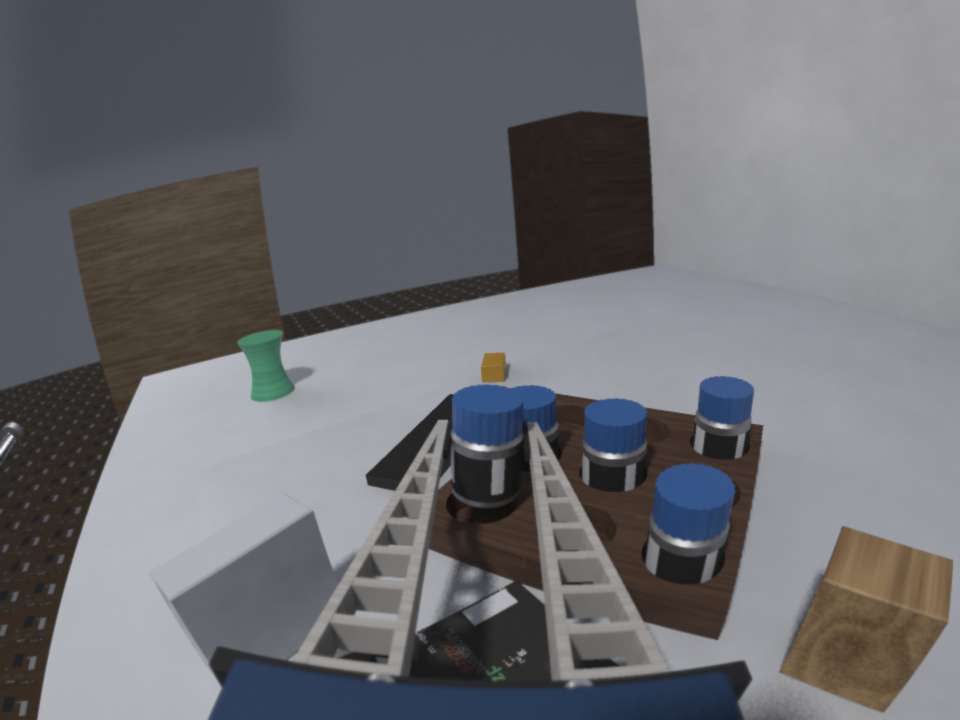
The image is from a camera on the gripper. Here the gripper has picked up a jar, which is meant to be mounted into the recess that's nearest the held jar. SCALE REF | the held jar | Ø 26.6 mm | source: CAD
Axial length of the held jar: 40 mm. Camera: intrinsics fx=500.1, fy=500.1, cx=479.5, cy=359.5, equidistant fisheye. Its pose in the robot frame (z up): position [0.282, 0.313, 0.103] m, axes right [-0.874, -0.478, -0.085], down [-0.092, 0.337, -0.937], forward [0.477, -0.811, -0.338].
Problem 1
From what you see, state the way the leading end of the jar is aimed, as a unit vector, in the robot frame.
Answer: [0.09, 0.05, -0.99]

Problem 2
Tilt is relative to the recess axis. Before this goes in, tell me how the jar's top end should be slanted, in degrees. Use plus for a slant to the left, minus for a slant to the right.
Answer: +6°

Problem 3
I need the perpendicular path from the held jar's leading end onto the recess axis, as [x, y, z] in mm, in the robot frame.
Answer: [1.9, 0.1, 0.0]

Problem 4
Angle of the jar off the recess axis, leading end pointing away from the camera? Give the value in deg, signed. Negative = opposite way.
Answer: 0

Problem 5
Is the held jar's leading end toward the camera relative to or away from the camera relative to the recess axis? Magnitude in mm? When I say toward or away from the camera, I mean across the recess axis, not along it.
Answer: Toward, 1 mm

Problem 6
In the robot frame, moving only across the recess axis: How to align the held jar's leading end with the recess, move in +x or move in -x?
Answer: +x

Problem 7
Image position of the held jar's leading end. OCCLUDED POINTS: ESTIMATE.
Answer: (485, 491)

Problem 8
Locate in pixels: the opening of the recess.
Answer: (482, 501)

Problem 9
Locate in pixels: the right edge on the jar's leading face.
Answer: (514, 490)

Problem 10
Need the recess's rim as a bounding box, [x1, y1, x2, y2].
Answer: [445, 481, 519, 524]

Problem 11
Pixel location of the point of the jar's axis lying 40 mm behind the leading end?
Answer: (488, 398)

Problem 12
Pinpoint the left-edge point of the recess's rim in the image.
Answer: (445, 504)

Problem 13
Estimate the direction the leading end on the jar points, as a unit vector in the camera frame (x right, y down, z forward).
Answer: [-0.02, 0.94, 0.34]

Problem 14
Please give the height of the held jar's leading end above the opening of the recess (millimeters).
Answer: 5 mm

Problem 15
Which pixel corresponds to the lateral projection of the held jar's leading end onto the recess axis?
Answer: (481, 490)

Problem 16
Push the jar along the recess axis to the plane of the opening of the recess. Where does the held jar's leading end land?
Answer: (486, 502)
